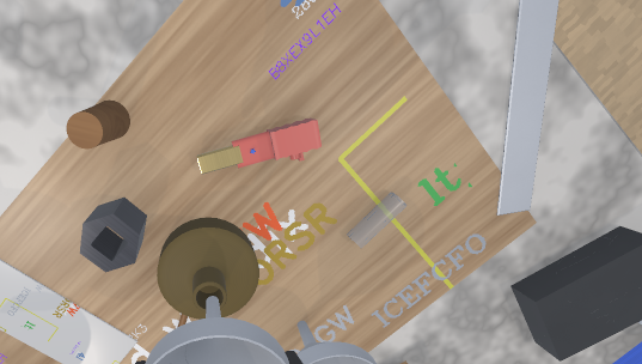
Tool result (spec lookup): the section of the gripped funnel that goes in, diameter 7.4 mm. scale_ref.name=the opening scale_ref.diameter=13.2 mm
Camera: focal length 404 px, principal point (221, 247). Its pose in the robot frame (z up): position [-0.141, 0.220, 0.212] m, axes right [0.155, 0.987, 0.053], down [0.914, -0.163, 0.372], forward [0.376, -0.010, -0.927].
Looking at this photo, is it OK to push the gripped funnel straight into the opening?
Yes. It's lined up and straight, so guide it straight in.
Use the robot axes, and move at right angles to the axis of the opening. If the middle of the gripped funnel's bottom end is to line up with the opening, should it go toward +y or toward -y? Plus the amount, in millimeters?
1.2 mm -y
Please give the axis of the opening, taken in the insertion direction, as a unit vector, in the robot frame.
[0.00, 0.00, -1.00]
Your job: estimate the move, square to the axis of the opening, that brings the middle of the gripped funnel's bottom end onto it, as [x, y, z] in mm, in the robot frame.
[-0.4, -1.2, 0.0]
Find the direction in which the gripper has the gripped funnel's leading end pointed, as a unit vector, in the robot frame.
[-0.01, 0.00, -1.00]
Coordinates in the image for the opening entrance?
(209, 297)
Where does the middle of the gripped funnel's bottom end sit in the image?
(212, 301)
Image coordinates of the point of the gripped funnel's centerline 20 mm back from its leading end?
(213, 325)
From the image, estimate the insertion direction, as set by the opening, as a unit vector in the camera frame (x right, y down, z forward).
[-0.05, -0.37, 0.93]
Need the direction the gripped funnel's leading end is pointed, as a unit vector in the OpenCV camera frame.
[-0.05, -0.38, 0.92]
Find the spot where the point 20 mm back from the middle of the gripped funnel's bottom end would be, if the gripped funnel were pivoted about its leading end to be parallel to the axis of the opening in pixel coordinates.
(214, 324)
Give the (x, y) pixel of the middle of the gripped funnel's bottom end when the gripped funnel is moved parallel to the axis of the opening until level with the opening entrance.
(212, 298)
